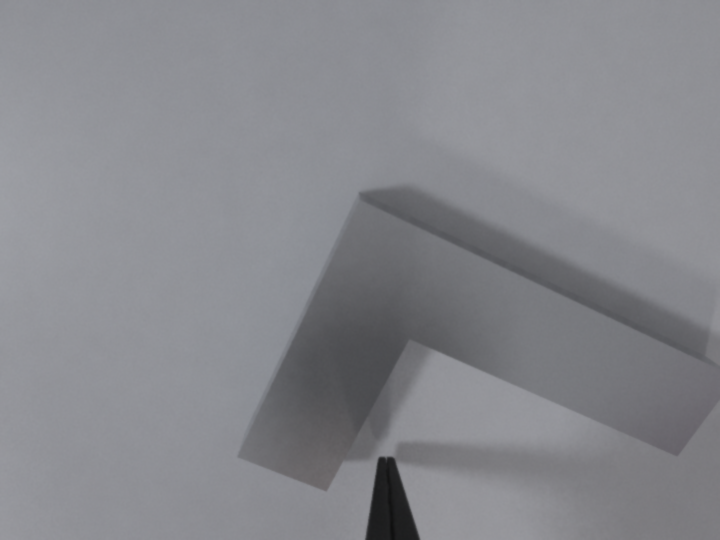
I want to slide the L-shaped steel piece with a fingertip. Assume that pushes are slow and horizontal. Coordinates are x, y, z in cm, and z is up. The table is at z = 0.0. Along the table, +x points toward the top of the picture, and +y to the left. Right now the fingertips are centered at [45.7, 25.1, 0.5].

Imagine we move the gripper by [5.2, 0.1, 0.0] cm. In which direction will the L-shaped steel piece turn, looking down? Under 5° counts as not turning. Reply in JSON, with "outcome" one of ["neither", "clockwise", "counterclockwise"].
{"outcome": "clockwise"}

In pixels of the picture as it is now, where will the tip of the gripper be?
[385, 289]

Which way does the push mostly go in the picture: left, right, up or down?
up

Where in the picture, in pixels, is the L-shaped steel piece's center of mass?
[458, 347]

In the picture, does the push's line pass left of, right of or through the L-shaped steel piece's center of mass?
Left of it

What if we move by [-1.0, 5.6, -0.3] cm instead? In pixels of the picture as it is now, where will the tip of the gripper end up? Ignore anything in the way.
[193, 487]

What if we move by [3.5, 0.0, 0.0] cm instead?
[387, 350]

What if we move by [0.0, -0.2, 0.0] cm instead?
[393, 463]
